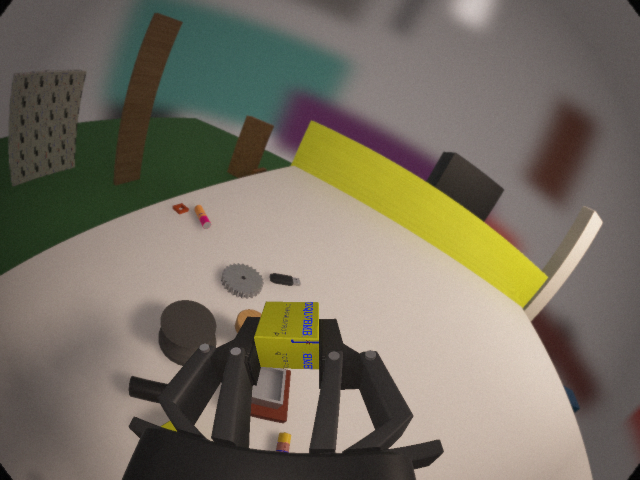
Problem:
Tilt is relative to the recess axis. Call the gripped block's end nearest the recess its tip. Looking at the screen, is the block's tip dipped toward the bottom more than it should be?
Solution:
Yes
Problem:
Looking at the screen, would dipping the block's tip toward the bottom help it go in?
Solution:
No
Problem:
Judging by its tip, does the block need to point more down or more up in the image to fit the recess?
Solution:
up
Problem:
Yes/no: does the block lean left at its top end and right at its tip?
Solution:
yes
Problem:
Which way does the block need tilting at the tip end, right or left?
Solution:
Left
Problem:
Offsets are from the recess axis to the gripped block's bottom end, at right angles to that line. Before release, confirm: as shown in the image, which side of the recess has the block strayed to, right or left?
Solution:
Left
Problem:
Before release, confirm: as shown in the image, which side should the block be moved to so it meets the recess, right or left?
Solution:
Right
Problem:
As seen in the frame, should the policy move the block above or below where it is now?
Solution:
Above
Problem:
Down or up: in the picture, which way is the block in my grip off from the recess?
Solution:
down
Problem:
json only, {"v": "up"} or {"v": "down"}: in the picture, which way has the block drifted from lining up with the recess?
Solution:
{"v": "down"}
